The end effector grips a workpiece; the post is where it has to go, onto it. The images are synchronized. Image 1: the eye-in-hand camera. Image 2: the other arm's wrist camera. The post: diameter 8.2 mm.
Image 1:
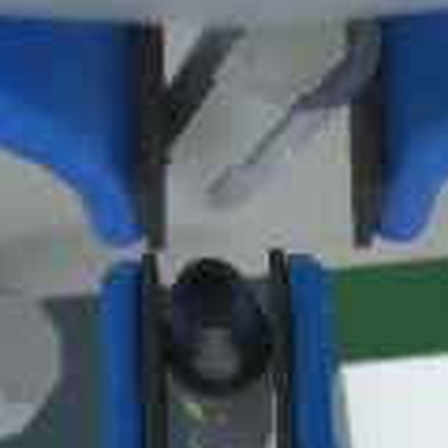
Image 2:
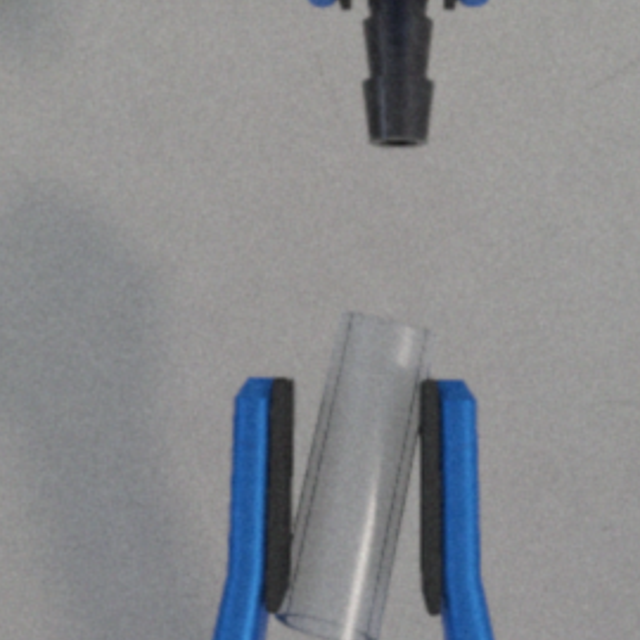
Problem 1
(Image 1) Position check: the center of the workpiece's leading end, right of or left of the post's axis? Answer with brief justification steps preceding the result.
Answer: Leading end at (212, 144), post at (209, 293)
Gap along the axis ≈ 18.2 mm
Pushed straight on, it lands at (217, 194)
Its miss has a component of 9.4 px right
Scale that way ≈ 11.33 px/mm
Offset = 9.4 / 11.33 = 0.8 mm
=> right

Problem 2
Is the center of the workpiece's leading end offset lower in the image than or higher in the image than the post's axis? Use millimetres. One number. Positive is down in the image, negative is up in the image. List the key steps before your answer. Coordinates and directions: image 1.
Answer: Leading end at (212, 144), post at (209, 293)
Gap along the axis ≈ 18.2 mm
Pushed straight on, it lands at (217, 194)
Its miss has a component of 99.2 px up in the image
Scale that way ≈ 11.15 px/mm
Offset = 99.2 / 11.15 = 8.9 mm
=> -8.9

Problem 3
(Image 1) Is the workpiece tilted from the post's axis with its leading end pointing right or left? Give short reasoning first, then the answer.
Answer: Leading end at (212, 144)
30 mm back along its center line: (297, 34)
If it were straight, that would be at (199, 34)
The difference has a component of 97.1 px right
At about 15.21 px/mm, that's 97.1 / 15.21 = 6.4 mm
Its back end leans asin(6.4 / 30) = 12° that way, so its leading end points left
=> left

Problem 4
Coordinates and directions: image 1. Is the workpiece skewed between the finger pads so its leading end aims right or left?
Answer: left

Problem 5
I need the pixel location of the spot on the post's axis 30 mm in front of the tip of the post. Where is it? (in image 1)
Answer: (197, 223)

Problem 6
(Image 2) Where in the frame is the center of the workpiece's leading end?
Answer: (389, 322)

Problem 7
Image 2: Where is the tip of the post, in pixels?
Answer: (398, 143)

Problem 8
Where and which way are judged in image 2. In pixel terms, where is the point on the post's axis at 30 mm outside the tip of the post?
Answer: (399, 440)

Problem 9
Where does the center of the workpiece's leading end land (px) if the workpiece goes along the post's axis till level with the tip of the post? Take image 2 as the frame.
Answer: (389, 157)

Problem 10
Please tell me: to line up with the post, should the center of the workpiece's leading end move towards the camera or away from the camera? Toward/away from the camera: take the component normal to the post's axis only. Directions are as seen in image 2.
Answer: towards

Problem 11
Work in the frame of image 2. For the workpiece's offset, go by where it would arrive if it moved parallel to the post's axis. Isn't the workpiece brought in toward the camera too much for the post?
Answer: No
